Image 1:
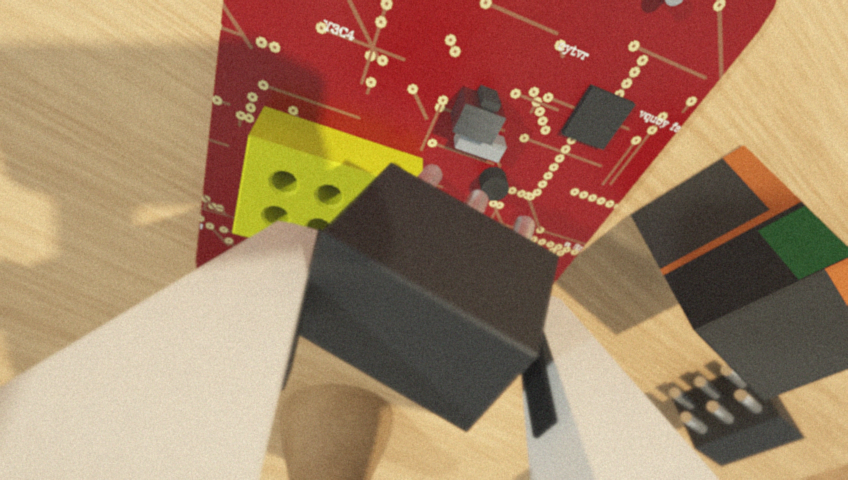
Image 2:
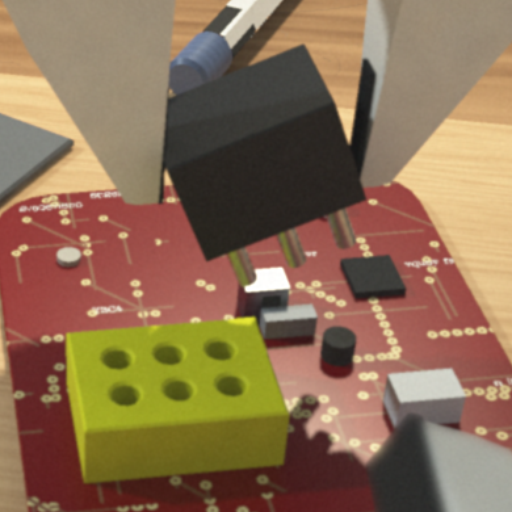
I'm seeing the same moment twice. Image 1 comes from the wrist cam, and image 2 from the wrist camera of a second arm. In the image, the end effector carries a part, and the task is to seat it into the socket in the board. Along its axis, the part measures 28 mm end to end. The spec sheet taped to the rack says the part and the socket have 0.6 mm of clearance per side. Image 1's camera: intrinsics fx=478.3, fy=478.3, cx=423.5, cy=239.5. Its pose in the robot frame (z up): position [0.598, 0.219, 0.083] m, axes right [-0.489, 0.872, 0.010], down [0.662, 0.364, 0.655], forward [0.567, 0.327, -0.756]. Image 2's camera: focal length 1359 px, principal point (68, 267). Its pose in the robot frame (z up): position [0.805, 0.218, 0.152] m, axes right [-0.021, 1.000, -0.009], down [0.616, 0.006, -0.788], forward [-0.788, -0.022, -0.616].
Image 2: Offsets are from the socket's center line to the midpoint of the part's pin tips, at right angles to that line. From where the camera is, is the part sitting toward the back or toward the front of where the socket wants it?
back

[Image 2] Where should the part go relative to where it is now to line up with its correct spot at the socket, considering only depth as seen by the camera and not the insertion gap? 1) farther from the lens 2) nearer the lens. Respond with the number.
2

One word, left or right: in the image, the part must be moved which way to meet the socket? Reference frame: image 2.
left

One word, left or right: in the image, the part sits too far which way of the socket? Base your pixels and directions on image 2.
right

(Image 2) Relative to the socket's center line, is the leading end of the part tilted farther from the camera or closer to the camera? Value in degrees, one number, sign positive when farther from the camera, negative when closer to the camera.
6

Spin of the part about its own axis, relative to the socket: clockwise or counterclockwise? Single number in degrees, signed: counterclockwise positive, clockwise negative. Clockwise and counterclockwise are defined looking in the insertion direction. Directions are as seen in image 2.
0

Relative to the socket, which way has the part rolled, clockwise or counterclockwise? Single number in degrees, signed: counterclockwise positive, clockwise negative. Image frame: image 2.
0
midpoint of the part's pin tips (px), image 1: (467, 218)
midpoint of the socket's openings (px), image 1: (324, 213)
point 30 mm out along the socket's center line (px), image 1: (291, 349)
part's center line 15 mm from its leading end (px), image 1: (437, 272)
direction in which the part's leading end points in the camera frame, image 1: [0.33, -0.52, 0.79]
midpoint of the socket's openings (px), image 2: (174, 370)
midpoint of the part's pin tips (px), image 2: (290, 245)
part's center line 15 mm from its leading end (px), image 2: (263, 174)
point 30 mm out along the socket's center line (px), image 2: (182, 208)
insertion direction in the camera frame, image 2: [0.01, 0.79, 0.62]
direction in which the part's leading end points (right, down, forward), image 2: [0.37, 0.70, 0.61]
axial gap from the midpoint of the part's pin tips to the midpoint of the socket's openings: 10.2 mm
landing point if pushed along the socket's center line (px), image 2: (284, 295)
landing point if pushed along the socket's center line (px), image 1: (462, 181)

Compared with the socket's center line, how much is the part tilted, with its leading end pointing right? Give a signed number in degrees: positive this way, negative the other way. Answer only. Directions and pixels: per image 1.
21

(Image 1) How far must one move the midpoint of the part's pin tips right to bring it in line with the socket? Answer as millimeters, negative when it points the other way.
-24.2

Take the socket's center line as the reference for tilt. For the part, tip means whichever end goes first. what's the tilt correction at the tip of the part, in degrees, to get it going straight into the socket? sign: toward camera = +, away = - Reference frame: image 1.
+6°

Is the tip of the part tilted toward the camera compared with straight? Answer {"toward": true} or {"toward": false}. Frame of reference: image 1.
{"toward": false}
